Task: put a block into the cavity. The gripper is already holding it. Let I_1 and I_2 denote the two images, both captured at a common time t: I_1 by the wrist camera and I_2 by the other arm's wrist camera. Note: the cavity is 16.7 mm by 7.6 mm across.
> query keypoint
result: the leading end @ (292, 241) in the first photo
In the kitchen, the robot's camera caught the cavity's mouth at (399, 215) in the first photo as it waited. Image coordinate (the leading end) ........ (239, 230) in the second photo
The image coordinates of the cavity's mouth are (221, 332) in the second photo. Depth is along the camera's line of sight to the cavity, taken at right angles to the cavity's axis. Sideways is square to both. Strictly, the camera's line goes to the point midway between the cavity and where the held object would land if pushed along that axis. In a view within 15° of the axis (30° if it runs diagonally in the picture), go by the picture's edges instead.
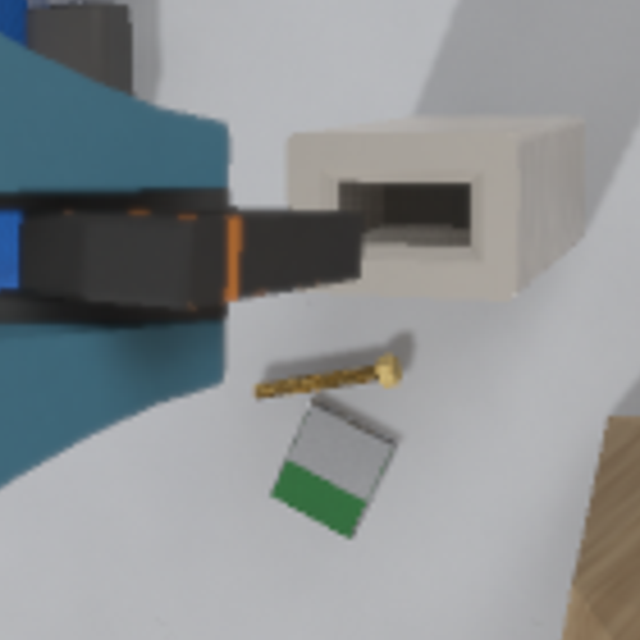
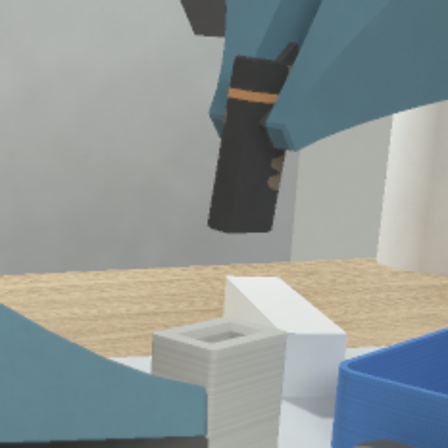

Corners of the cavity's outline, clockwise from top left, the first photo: (332, 182), (467, 184), (467, 249), (333, 245)
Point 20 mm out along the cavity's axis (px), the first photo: (347, 235)
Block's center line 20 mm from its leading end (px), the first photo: (205, 249)
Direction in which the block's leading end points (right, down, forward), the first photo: [0.48, 0.03, 0.87]
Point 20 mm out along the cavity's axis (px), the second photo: (226, 249)
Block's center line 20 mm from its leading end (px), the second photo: (254, 144)
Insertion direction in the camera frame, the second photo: [-0.05, 0.96, 0.29]
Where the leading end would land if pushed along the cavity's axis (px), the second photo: (232, 329)
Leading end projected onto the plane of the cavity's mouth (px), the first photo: (362, 217)
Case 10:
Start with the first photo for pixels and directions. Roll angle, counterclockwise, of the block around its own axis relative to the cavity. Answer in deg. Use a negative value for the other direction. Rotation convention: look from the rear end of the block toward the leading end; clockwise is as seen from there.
-1
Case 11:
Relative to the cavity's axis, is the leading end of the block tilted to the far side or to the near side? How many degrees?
Near side, 1°
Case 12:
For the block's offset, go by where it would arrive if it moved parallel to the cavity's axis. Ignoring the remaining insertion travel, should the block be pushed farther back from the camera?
No.
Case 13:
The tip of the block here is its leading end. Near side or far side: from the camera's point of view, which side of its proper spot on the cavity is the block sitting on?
Far side
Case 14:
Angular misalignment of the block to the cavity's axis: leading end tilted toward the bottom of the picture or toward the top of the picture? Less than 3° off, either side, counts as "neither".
Down
